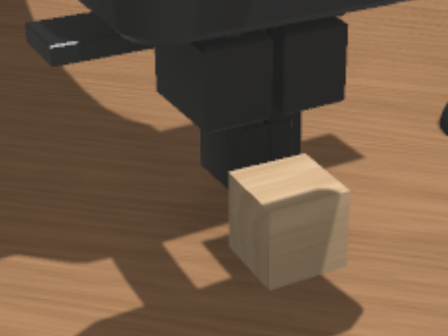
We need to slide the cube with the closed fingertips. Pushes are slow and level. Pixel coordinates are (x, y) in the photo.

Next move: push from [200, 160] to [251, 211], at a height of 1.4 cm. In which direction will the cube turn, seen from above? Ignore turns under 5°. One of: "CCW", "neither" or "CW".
CCW
